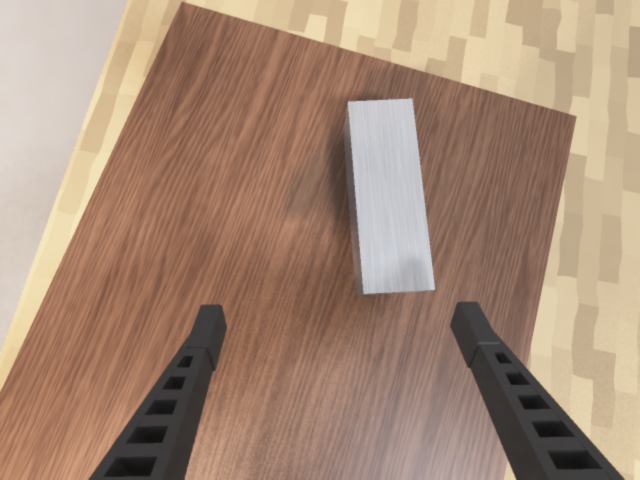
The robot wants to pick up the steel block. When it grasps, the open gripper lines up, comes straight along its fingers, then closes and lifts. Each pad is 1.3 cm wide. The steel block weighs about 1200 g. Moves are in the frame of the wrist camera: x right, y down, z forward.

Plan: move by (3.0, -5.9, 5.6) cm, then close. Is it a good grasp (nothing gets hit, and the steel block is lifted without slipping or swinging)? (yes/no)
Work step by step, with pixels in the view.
Open fingertips: (301, 198) and (466, 196)
Their height above the table: 2.0 cm
Way in: clear.
The fingers overlap it by 2.8 cm from their tips.
Width at the pads: 3.8 cm
Once gripped, the pads press on it head-on.
Weight: about 1200 g
Center of mass: (383, 200)
The pads can hold that.
Answer: yes

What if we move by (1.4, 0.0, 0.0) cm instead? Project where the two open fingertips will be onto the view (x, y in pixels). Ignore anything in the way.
(257, 316) and (484, 314)

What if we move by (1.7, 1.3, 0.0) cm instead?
(263, 345) and (490, 343)
